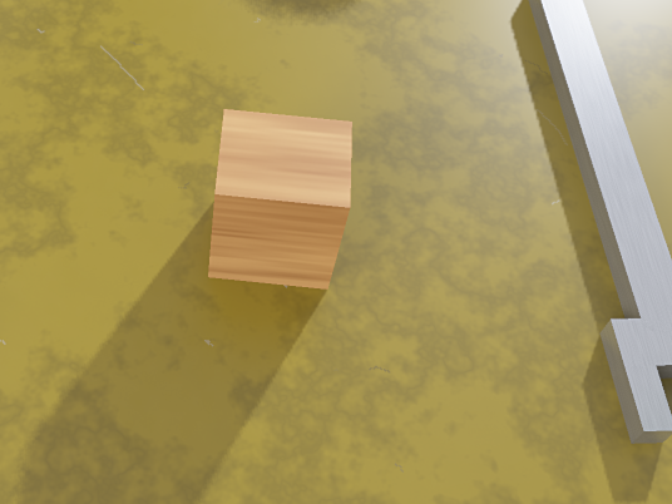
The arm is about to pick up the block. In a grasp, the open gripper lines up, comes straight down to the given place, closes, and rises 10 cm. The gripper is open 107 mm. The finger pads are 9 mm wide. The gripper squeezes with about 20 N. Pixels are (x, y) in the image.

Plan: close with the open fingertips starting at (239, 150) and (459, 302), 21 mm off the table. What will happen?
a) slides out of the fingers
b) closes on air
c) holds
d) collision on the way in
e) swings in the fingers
a
